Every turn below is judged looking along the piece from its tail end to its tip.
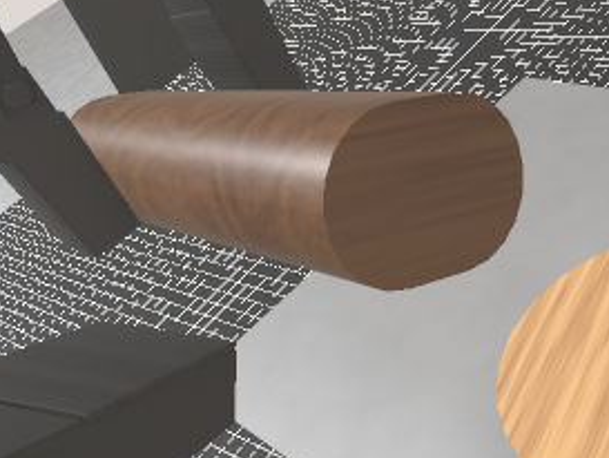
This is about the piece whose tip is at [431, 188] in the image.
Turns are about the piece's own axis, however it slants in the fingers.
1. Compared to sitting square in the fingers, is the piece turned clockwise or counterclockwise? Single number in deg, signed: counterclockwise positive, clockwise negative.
27

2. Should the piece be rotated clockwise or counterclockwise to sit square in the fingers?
clockwise
